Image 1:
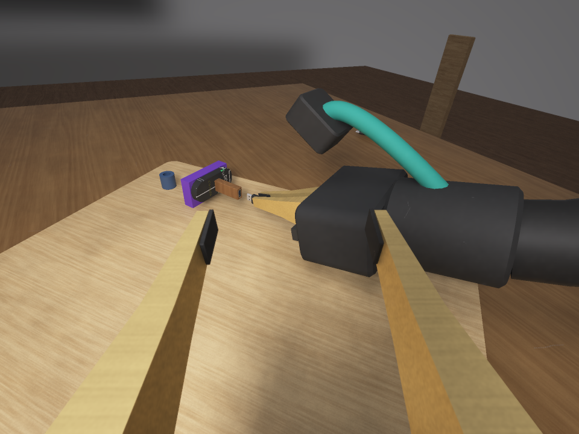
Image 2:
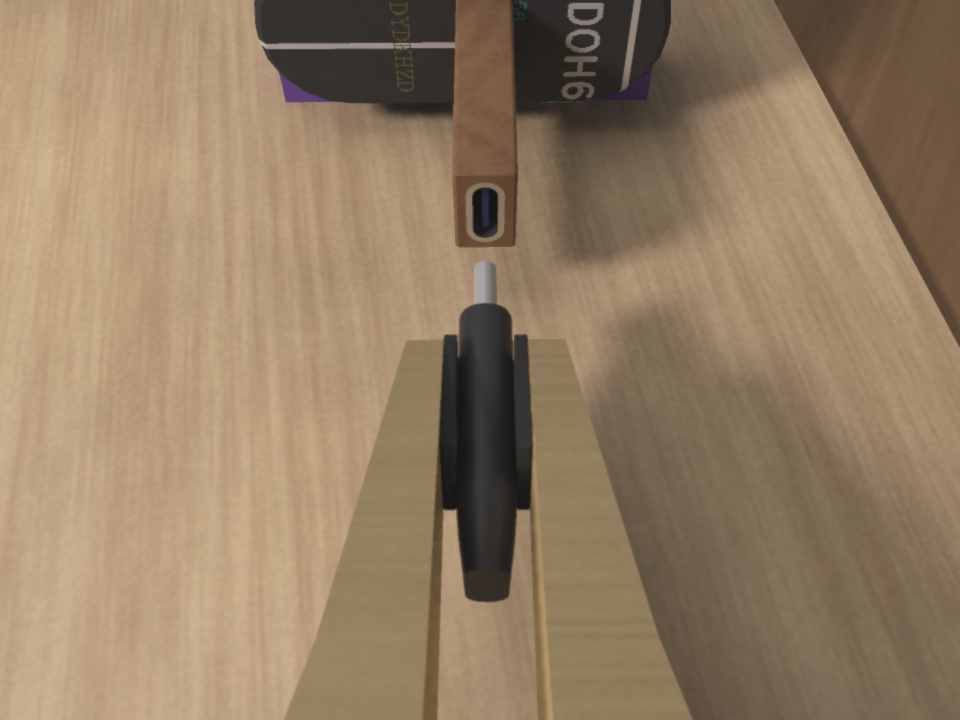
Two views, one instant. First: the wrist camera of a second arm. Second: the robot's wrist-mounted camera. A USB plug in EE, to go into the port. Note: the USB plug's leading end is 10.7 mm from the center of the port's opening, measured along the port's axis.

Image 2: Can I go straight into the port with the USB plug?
Yes. It's lined up and straight, so push it straight in.
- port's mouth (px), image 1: (239, 193)
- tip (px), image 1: (247, 196)
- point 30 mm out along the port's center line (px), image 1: (262, 202)
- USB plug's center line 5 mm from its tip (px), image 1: (251, 198)
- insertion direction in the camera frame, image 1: [-0.85, -0.34, 0.41]
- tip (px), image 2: (485, 282)
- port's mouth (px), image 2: (485, 213)
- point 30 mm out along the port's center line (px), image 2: (486, 430)
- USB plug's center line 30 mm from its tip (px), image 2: (486, 526)
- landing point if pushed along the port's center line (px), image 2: (485, 213)
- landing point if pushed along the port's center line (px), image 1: (239, 193)
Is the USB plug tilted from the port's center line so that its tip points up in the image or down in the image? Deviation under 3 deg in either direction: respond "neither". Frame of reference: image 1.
neither
